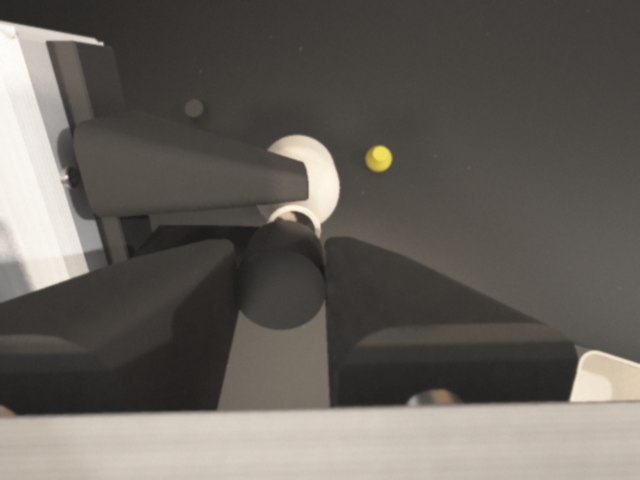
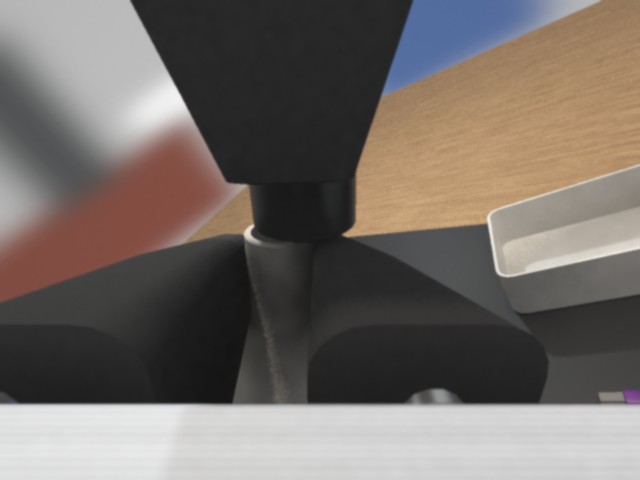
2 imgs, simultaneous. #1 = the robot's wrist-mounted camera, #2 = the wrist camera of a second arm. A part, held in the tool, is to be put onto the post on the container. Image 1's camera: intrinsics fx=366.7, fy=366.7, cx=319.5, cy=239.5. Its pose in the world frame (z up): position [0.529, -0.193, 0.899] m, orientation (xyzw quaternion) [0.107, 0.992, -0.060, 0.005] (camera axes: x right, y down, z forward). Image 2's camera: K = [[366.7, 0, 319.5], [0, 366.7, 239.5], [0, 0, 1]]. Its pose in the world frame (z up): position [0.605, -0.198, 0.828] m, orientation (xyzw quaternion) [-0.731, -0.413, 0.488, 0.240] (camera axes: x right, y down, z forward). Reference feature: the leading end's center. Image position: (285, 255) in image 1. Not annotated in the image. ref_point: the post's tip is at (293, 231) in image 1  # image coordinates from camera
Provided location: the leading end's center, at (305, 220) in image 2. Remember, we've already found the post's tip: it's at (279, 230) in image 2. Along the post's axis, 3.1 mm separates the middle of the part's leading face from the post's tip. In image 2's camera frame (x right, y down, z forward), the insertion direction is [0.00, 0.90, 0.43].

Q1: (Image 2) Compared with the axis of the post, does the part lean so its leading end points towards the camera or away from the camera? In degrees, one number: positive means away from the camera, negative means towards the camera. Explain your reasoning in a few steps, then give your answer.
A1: If it were straight, the part would be seen about 68° from end-on
It's seen about 67° from end-on
Its back end leans 68 - 67 = 1° towards the camera, so its leading end points away from the camera
So: 1
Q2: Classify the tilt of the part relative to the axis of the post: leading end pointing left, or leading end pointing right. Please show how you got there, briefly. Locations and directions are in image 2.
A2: Leading end at (305, 220)
10 mm back along its center line: (302, 170)
If it were straight, that would be at (304, 170)
The difference has a component of 1.7 px left
At about 5.43 px/mm, that's 1.7 / 5.43 = 0.3 mm
Its back end leans asin(0.3 / 10) = 2° that way, so its leading end points right
So: right
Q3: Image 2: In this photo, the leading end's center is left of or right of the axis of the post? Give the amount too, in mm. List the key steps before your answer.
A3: Leading end at (305, 220), post at (279, 230)
Gap along the axis ≈ 3.1 mm
Pushed straight on, it lands at (305, 234)
Its miss has a component of 25.7 px right
Scale that way ≈ 4.96 px/mm
Offset = 25.7 / 4.96 = 5.2 mm
So: right, 5.2 mm
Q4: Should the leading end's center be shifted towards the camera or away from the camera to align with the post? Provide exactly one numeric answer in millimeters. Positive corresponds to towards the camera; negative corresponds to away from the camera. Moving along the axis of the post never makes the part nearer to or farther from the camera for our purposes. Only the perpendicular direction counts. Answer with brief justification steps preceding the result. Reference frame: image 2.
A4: Image 2: leading end at (305, 220), post at (279, 230)
Image 1: leading end at (285, 255), post at (293, 231)
Let g be the gap along the axis, d the offset away from image 2's camera, and s the offset to the right in image 2
s ≈ 5.2 mm
In image 2 it looks 1.7 mm out along the axis: 0.92 g + 0.4 d - 0.01 s = 1.7
In image 1 it looks -1.5 mm across the axis (right is positive): 0.98 d + 0.19 s = -1.5
Solving: g = 3.0 mm, d = -2.5 mm
So: -2.5
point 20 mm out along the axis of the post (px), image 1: (290, 268)
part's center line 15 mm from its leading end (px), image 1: (280, 283)
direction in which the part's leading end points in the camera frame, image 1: [-0.02, -0.38, 0.92]
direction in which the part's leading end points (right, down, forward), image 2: [0.03, 0.90, 0.44]
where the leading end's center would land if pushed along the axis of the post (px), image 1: (286, 250)
